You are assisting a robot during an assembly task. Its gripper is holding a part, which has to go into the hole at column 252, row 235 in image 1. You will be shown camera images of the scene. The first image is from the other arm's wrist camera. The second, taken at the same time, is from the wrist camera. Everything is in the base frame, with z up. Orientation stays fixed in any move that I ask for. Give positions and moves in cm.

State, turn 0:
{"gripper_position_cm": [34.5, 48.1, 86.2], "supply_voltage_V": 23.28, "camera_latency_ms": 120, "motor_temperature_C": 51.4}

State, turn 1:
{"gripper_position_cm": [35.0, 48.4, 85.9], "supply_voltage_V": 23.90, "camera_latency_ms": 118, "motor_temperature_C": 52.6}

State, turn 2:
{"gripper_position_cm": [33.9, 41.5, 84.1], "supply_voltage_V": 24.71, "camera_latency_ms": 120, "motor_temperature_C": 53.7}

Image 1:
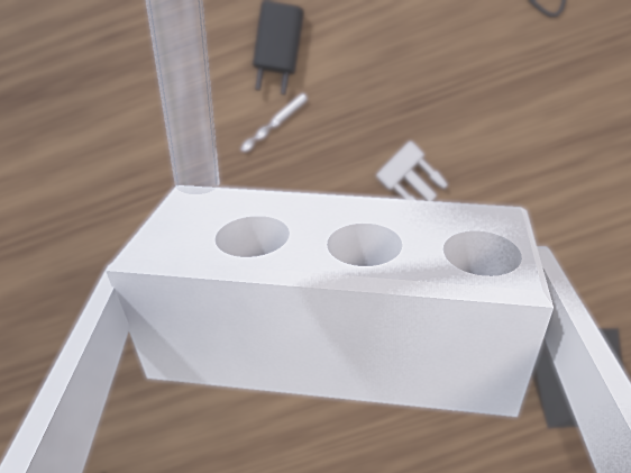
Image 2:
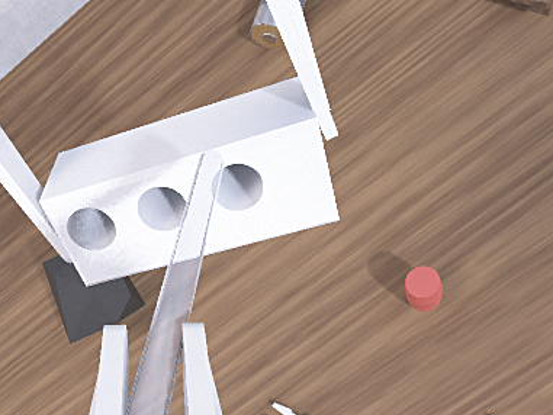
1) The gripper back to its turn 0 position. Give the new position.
[34.5, 48.1, 86.2]
